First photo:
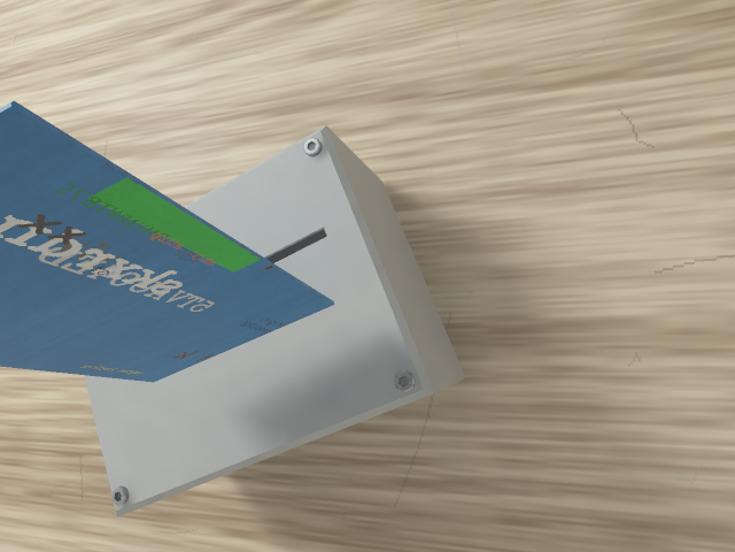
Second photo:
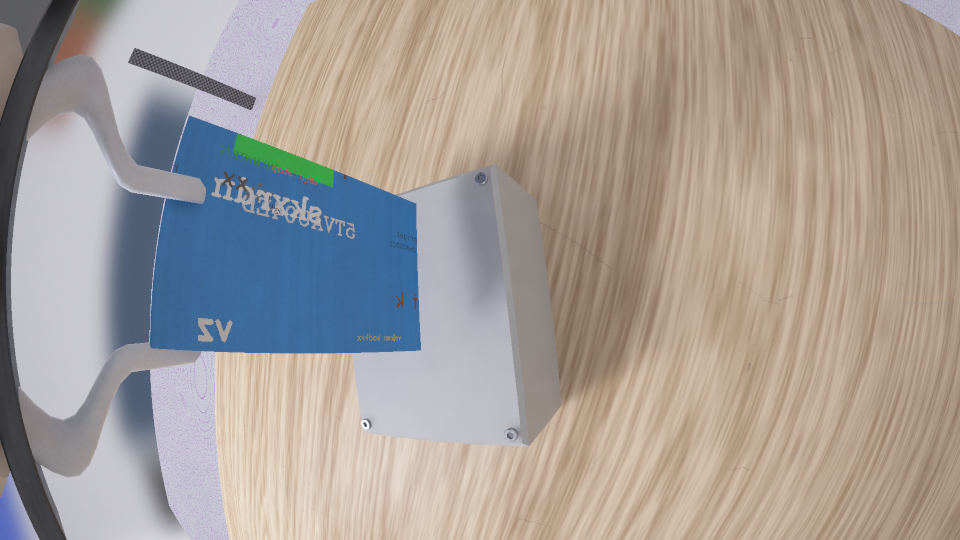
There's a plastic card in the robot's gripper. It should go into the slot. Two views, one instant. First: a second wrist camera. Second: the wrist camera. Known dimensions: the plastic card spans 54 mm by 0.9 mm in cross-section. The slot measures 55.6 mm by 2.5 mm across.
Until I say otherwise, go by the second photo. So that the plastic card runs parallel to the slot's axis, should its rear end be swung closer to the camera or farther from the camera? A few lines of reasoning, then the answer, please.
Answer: If it were straight, the plastic card would be seen about 35° from end-on
It's seen about 43° from end-on
Its rear end leans 43 - 35 = 8° farther from the camera, so its tip points closer to the camera
So: Closer

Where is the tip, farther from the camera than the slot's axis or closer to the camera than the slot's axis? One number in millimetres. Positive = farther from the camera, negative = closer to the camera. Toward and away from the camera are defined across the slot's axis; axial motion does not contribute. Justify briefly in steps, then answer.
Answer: The second photo: tip at [417, 274], slot at [392, 284]
The first photo: tip at [241, 343], slot at [243, 273]
Let g be the gap along the axis, d the offset away from the second photo's camera, and s the offset downward in the second photo
s ≈ -4.6 mm
In the second photo it looks -8.5 mm out along the axis: 0.63 g + 0.78 d + 0.02 s = -8.5
In the first photo it looks 17.7 mm across the axis (down is positive): -0.92 d + 0.4 s = 17.7
Solving: g = 13.0 mm, d = -21.2 mm
So: -21.2

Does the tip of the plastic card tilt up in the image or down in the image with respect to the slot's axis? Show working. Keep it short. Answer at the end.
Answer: Tip at [417, 274]
50 mm back along its center line: [292, 248]
If it were straight, that would be at [304, 261]
The difference has a component of 12.2 px up in the image
At about 3.93 px/mm, that's 12.2 / 3.93 = 3.1 mm
Its rear end leans asin(3.1 / 50) = 4° that way, so its tip points down in the image
So: Down

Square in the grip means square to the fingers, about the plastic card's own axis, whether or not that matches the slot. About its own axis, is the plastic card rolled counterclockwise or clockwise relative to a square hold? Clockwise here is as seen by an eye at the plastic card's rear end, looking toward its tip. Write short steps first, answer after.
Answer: Across its tip, its midline runs from [415, 207] to [420, 346]
Square in the fingers, that would run from [424, 205] to [411, 345]
So it's rolled about 10° counterclockwise
So: Counterclockwise

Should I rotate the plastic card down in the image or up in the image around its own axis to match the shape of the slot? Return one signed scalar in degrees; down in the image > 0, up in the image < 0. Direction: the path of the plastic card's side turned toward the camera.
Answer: 0
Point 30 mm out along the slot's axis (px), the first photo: [173, 257]
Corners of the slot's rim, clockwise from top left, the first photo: [168, 307], [323, 228], [326, 236], [170, 314]
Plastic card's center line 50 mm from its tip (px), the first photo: [86, 301]
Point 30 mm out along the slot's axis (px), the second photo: [340, 280]
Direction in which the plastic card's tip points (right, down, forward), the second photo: [0.53, 0.14, 0.83]
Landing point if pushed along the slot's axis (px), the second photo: [436, 276]
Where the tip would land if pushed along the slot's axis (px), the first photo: [266, 343]
